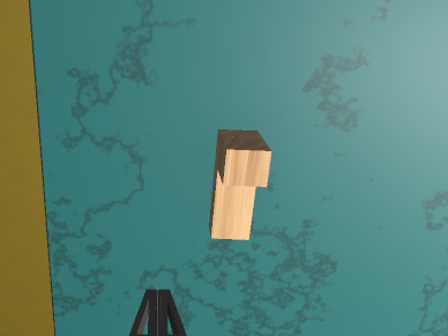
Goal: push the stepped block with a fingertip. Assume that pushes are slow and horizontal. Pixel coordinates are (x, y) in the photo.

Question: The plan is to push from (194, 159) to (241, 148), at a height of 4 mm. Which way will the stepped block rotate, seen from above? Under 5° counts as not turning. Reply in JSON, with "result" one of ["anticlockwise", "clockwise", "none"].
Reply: {"result": "clockwise"}
